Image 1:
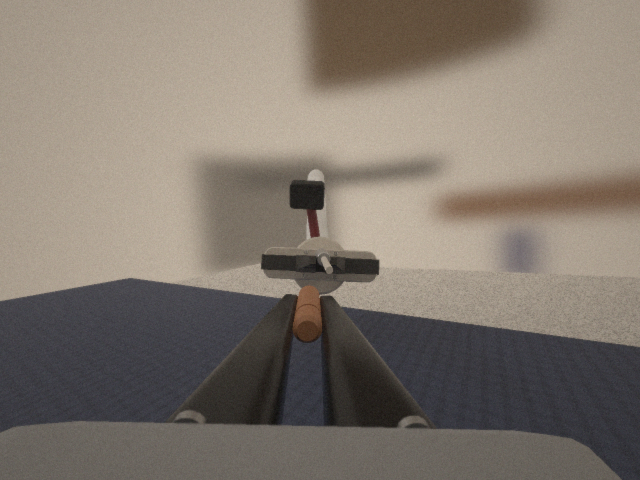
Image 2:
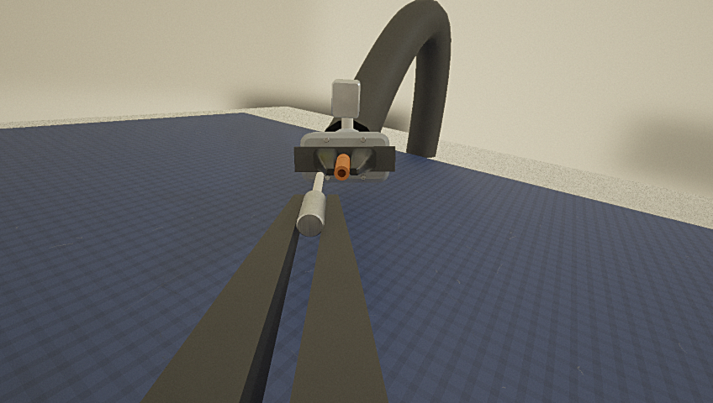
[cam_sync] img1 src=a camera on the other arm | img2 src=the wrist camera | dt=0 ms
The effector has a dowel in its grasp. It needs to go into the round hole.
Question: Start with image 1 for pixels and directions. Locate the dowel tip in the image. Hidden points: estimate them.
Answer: (329, 270)
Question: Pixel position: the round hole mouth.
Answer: (308, 295)
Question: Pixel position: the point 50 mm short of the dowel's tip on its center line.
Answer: (322, 257)
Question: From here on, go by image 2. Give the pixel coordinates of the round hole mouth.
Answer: (341, 173)
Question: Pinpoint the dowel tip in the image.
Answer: (320, 175)
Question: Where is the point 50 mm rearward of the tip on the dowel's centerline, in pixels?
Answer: (313, 209)
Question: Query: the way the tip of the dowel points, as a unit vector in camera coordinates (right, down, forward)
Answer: [-0.06, -0.35, 0.93]
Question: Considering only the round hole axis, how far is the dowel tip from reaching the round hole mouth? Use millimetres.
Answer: 28.8 mm
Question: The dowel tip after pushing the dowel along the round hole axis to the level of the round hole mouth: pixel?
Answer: (324, 163)
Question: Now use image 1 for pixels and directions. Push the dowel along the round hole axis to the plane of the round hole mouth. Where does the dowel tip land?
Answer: (333, 283)
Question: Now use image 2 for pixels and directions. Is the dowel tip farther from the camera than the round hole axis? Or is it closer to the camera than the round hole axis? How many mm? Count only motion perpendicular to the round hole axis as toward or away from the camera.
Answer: Closer, 3.8 mm
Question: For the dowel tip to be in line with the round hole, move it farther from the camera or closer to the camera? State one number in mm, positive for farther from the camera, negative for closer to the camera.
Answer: 3.8
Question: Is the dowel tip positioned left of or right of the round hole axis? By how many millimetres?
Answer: Left, 12.9 mm
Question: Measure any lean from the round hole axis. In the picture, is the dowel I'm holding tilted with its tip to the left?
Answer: Yes
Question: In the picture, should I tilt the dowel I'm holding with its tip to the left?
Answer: No
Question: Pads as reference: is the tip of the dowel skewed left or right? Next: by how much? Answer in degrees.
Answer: Left, 3.3°
